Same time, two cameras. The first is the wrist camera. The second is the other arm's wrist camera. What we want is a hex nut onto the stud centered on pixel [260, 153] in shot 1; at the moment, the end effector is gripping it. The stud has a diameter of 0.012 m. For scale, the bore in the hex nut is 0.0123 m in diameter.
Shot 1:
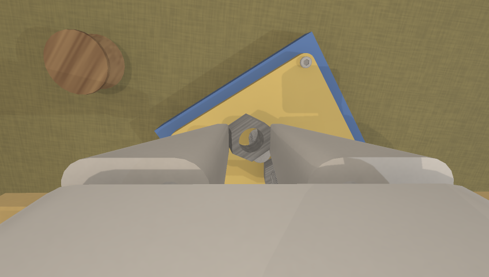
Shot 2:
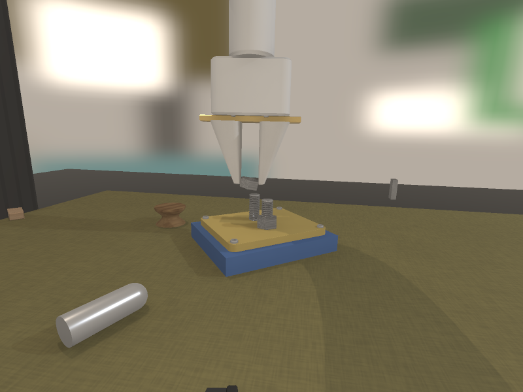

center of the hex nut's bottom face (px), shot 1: (246, 134)
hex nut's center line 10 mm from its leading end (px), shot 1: (251, 140)
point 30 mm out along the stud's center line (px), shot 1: (265, 181)
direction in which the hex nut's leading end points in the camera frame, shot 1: [-0.24, -0.29, 0.93]
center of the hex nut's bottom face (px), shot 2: (248, 187)
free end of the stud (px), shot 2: (254, 194)
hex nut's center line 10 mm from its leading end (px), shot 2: (250, 179)
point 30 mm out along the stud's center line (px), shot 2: (255, 166)
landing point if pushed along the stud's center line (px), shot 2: (248, 191)
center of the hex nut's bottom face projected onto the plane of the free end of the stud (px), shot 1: (246, 131)

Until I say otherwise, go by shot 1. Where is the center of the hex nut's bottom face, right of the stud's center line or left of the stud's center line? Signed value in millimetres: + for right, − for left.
-6.2

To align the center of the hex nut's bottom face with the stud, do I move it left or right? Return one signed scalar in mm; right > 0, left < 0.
+6.2

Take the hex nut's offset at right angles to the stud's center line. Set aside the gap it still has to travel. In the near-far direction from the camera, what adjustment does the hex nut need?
Move it farther from the camera.

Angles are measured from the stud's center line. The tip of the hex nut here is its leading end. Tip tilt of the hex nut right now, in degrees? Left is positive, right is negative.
+14°

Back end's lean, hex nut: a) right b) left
a

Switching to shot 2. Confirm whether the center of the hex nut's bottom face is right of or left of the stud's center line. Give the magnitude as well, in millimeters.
7.0 mm left

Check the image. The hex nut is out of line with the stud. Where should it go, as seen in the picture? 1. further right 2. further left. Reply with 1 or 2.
1
